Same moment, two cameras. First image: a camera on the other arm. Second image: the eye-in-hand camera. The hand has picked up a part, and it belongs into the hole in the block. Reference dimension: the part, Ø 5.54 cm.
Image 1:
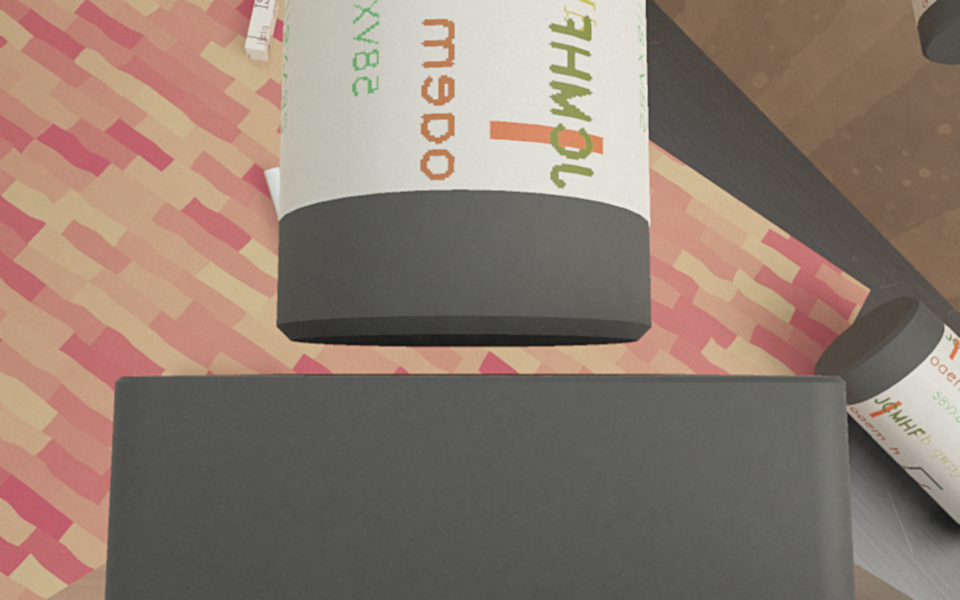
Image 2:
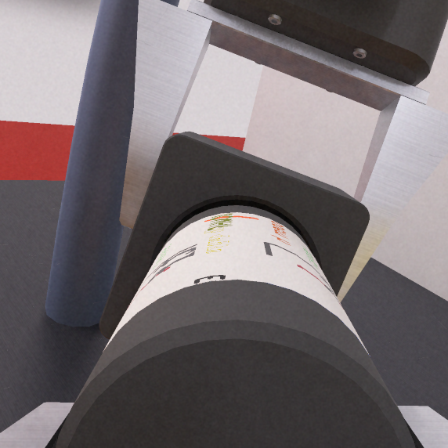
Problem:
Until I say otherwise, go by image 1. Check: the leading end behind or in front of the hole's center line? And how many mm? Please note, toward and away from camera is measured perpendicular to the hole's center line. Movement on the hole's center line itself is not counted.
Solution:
0.0 mm
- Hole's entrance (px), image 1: (464, 374)
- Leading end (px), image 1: (464, 342)
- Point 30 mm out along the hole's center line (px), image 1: (465, 179)
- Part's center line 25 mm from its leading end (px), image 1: (465, 180)
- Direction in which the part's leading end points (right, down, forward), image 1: [0.00, 1.00, -0.10]
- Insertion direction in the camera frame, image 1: [0.00, 1.00, -0.10]
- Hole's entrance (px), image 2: (235, 281)
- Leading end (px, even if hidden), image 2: (235, 285)
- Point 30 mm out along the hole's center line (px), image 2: (235, 310)
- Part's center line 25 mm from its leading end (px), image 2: (235, 309)
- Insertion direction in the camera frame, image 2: [0.02, -0.16, 0.99]
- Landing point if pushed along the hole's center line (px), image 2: (235, 281)
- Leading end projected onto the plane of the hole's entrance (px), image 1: (464, 374)
